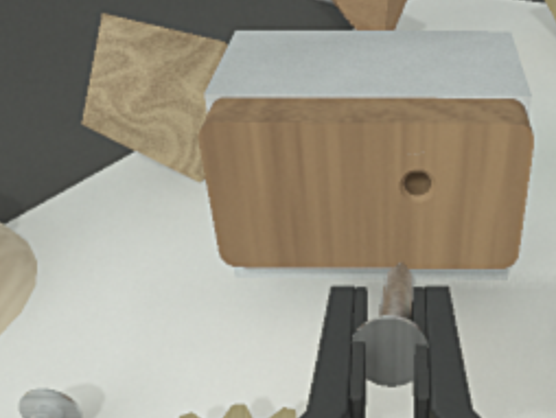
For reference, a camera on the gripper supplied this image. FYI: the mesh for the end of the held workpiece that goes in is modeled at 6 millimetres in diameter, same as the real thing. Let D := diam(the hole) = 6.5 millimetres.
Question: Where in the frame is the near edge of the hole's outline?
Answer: [417, 173]

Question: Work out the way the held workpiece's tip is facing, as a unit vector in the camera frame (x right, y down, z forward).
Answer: [0.07, -0.49, 0.87]

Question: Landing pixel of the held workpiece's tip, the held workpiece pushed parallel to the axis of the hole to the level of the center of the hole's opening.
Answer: [401, 198]

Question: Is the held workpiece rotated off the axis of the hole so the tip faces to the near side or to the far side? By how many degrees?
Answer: far side, 12 deg

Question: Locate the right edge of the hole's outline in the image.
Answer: [431, 185]

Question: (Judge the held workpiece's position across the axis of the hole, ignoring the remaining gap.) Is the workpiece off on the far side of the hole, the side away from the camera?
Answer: Yes

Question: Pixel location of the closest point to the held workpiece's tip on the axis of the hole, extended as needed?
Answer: [420, 250]

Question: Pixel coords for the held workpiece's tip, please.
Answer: [401, 263]

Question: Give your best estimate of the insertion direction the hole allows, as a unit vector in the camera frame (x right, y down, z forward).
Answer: [0.01, -0.66, 0.75]

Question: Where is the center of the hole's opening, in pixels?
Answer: [417, 186]

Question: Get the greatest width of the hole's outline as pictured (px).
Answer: 27 px

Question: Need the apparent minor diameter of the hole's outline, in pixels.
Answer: 24 px
